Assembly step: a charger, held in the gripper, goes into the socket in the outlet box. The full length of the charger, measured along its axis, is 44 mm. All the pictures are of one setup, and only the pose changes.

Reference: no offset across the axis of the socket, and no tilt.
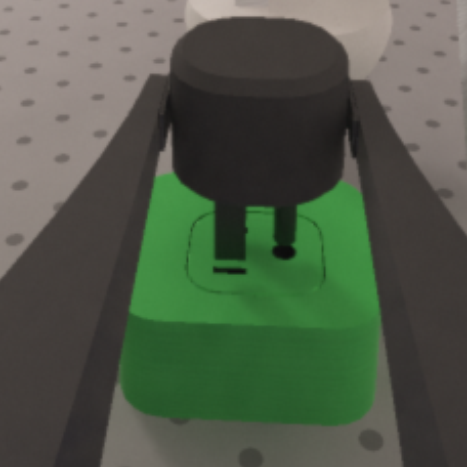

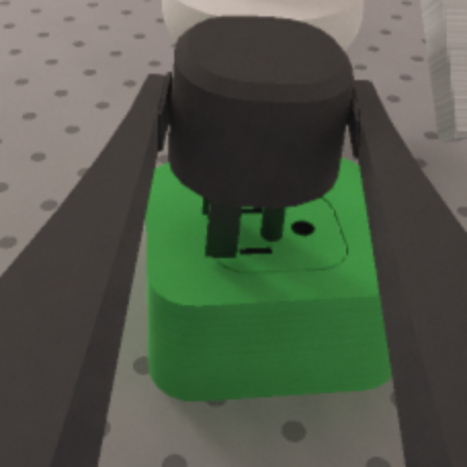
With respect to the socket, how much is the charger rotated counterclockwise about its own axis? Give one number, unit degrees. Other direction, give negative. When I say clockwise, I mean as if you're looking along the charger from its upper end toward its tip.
-2
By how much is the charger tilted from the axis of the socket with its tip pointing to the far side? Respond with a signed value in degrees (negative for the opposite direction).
1
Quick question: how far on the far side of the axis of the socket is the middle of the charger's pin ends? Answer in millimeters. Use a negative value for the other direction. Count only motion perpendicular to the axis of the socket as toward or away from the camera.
-3.3
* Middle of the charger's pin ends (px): (243, 235)
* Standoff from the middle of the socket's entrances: 0.7 mm

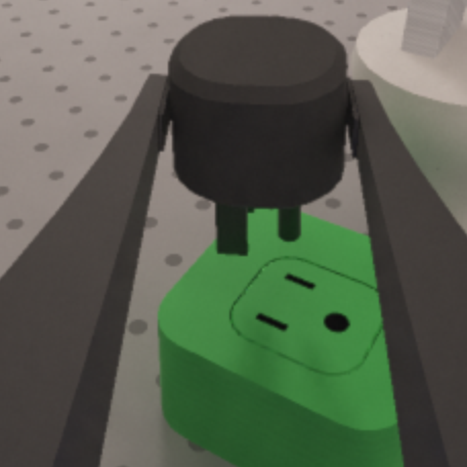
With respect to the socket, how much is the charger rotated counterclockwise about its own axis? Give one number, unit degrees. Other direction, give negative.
23
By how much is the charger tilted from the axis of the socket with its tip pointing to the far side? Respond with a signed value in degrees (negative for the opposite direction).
2
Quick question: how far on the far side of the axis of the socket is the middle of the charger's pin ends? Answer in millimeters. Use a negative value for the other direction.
10.2
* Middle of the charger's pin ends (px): (260, 233)
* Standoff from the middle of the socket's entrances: 9.7 mm

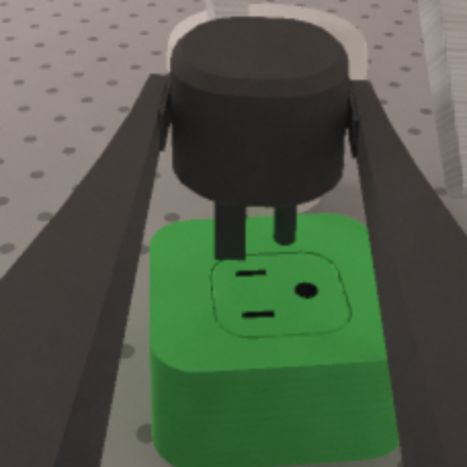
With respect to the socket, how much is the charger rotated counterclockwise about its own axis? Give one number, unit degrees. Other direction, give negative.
-8
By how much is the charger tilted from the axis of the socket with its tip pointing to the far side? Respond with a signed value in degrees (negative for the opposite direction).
3
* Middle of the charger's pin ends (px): (255, 239)
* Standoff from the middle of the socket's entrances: 12.7 mm

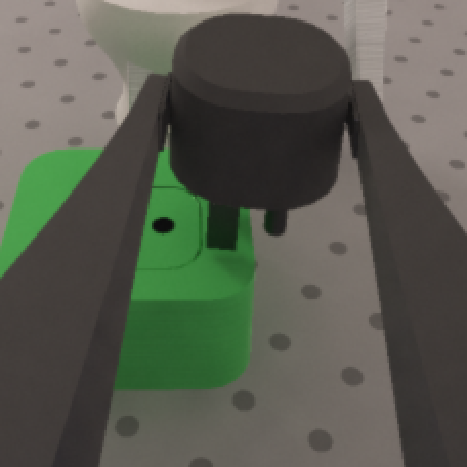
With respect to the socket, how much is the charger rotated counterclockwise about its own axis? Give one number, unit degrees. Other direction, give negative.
-5
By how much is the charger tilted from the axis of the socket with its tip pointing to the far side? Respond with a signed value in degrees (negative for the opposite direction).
4
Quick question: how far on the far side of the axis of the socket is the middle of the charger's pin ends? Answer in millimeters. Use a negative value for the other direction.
-1.3
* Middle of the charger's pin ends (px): (246, 227)
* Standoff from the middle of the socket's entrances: 1.0 mm

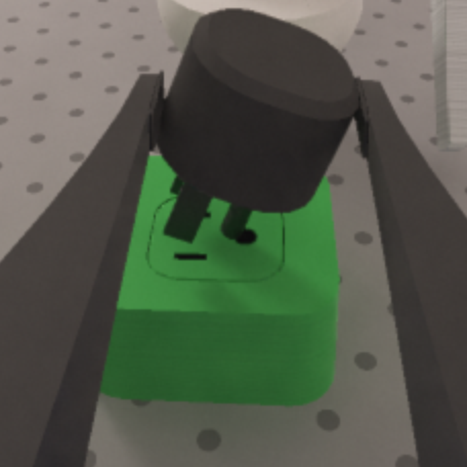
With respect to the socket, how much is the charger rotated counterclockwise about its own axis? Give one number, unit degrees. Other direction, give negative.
0
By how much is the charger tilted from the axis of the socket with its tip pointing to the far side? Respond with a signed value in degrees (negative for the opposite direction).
2
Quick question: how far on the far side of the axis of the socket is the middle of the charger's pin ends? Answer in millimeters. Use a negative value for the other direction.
0.2
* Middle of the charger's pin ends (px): (203, 224)
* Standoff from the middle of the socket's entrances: 2.9 mm

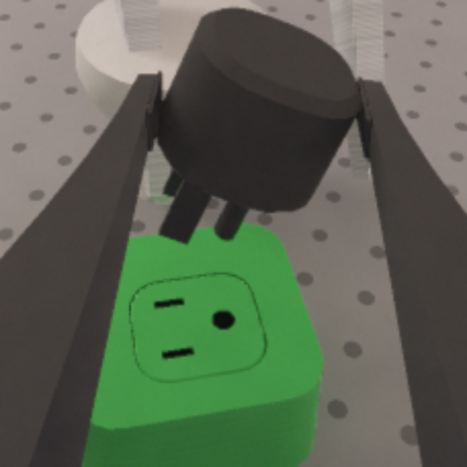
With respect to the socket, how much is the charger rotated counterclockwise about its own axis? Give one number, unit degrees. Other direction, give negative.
-13
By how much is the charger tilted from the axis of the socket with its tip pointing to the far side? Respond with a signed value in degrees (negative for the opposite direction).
-5
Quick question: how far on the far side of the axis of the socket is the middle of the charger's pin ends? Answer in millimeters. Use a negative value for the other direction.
3.0
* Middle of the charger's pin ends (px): (197, 225)
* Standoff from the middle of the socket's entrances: 25.3 mm
